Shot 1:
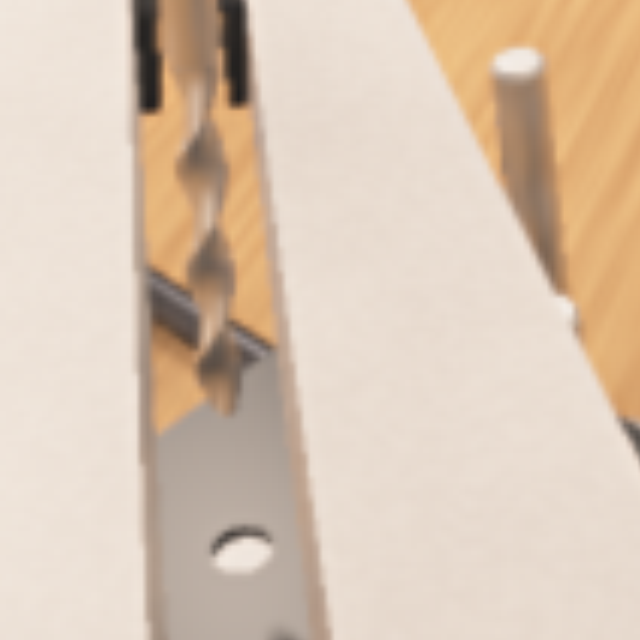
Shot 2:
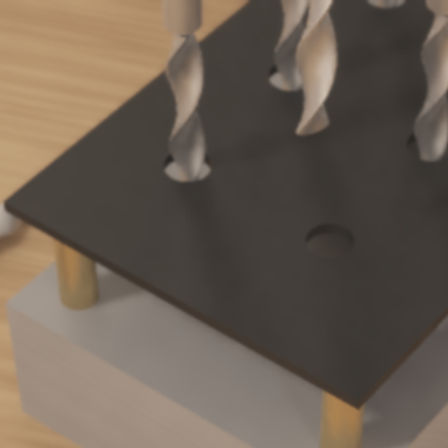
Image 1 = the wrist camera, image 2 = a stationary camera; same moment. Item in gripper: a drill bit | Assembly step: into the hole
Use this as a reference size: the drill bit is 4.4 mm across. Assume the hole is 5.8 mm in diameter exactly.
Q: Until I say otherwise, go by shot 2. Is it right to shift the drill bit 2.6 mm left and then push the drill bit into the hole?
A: Not yet. That move goes the wrong way. Tilt the drill bit's back end 7 degrees closer to the camera, pivoting on its bottom. Shift the drill bit 2.6 mm right. Then push it straight in.
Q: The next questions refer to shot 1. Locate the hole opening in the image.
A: (242, 549)
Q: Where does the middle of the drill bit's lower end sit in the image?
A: (220, 400)
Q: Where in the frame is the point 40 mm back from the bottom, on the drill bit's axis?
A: (190, 25)
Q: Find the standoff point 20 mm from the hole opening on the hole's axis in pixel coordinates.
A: (202, 391)
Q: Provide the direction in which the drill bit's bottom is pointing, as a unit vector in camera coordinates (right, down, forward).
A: [0.00, 0.86, 0.50]
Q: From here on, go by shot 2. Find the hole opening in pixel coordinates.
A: (330, 240)
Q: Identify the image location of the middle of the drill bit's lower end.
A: (312, 127)
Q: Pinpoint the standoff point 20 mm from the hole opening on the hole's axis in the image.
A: (337, 104)
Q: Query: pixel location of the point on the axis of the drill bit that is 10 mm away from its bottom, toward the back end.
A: (316, 45)
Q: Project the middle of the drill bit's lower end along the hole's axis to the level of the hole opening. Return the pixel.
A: (308, 238)
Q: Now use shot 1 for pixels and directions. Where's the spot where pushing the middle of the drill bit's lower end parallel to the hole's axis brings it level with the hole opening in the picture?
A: (251, 529)
